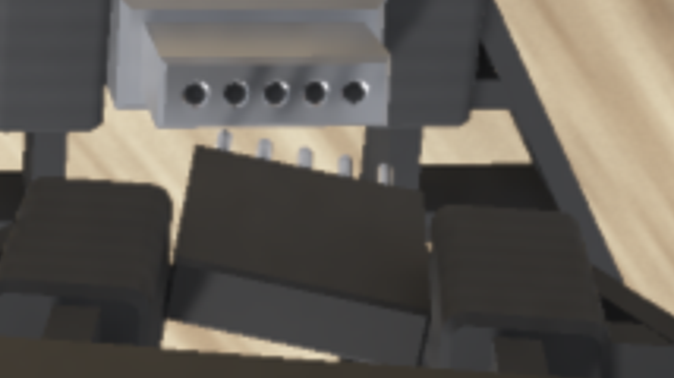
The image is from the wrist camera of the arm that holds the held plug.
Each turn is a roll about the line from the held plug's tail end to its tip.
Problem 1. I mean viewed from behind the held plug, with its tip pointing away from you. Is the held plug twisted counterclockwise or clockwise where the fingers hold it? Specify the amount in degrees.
8° clockwise

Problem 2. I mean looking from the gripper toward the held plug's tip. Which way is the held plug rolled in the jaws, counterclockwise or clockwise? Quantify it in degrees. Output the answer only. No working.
8° clockwise
